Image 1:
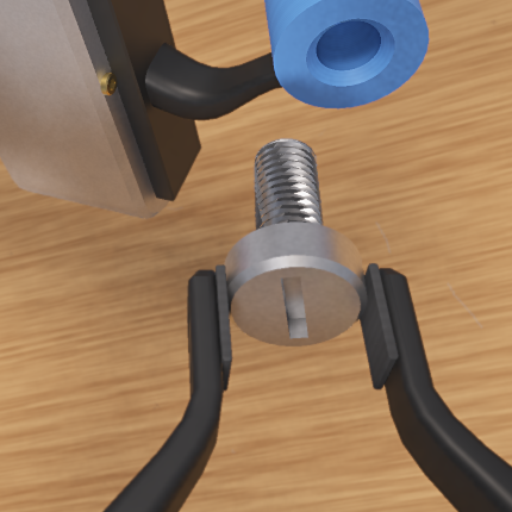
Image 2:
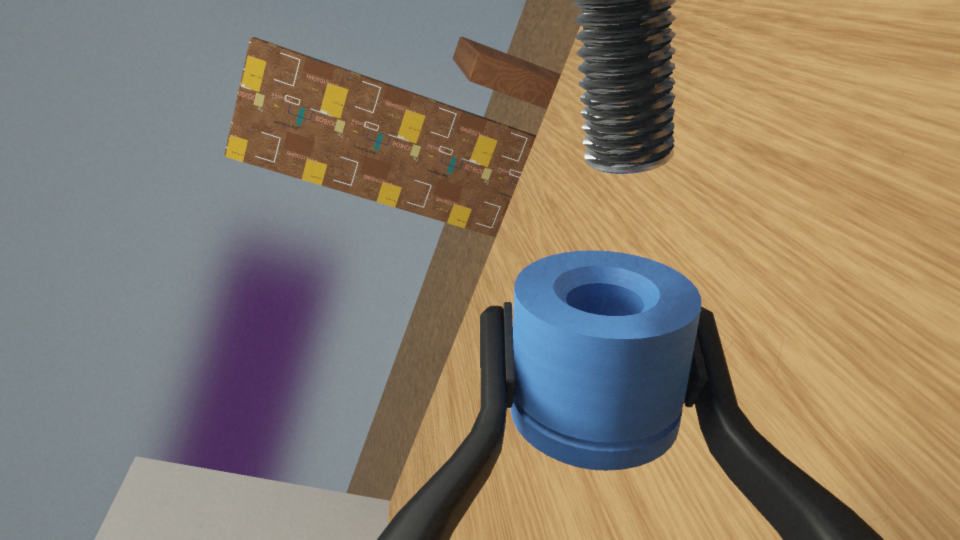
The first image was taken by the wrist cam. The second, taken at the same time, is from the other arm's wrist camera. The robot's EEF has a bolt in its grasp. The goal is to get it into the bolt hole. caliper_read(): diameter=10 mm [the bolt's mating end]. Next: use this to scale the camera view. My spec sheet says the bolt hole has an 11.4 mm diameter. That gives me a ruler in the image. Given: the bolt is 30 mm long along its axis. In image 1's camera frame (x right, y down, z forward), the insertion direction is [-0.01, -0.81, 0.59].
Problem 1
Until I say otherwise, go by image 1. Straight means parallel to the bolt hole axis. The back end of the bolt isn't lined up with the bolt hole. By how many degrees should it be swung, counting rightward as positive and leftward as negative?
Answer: +2°

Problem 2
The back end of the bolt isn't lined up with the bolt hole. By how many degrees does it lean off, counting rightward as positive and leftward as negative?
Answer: -2°

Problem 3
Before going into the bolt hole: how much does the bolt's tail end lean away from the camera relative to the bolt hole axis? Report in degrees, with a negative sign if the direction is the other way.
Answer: -9
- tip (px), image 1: (284, 160)
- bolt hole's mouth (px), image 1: (350, 54)
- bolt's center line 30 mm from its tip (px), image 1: (294, 308)
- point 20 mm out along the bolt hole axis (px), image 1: (369, 137)
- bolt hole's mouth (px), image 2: (605, 289)
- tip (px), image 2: (628, 158)
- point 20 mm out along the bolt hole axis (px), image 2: (619, 156)
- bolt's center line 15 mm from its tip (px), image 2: (624, 16)
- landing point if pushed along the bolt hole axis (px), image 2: (609, 341)
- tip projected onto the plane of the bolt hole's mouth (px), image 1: (270, 58)
